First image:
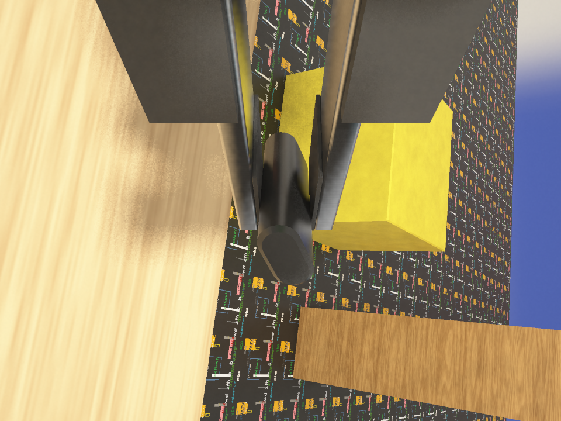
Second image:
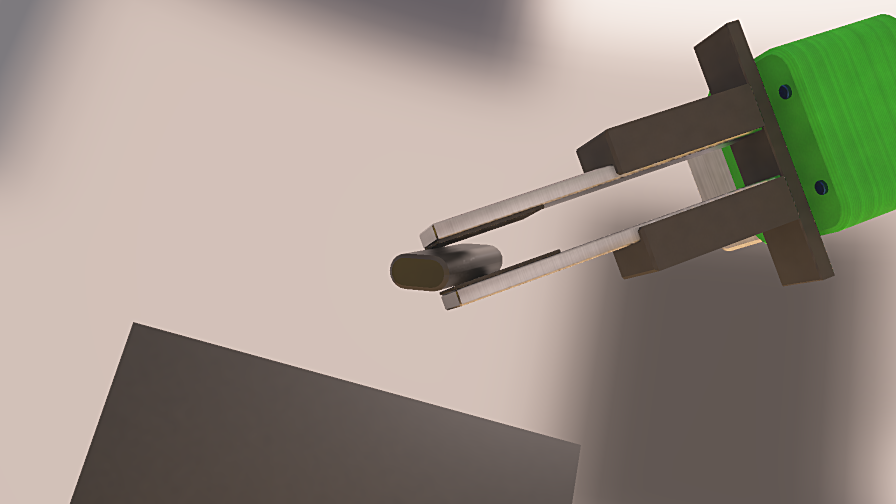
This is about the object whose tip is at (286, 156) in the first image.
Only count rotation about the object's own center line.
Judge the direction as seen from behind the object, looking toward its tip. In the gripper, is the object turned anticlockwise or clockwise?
Anticlockwise
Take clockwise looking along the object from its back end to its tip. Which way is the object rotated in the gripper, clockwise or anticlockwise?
Anticlockwise
